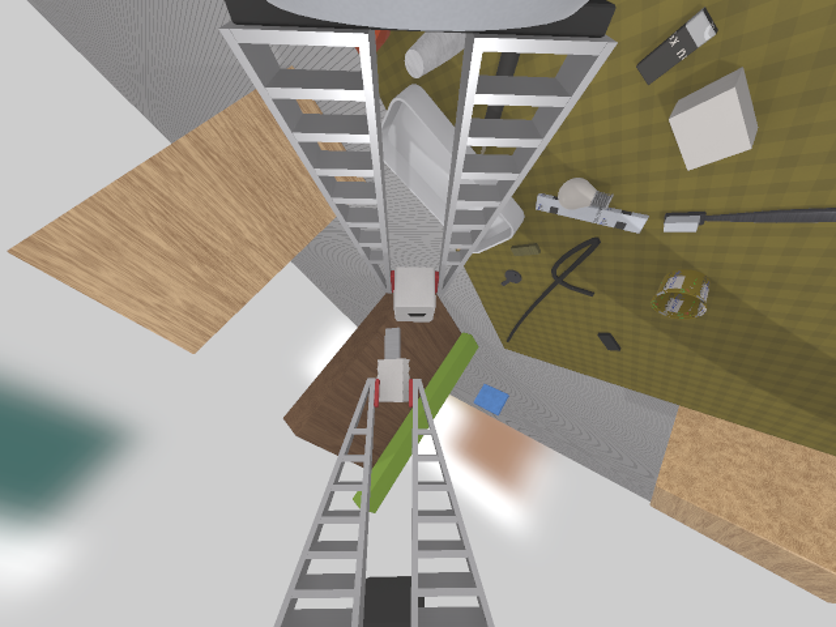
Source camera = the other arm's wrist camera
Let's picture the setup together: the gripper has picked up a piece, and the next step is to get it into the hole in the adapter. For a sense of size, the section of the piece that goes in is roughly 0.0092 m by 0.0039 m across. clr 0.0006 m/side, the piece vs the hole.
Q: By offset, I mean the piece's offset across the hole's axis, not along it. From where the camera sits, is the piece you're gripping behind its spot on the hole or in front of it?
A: Behind
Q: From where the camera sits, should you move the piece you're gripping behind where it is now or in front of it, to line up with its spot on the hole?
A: In front
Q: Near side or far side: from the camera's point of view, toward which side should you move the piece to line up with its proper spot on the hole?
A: Near side
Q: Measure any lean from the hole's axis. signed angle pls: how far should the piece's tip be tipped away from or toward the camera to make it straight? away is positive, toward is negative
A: +6°
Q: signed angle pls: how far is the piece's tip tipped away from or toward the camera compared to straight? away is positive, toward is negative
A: -6°
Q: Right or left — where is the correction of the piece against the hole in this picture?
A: Right
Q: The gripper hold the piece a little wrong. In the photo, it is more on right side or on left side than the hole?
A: Left side
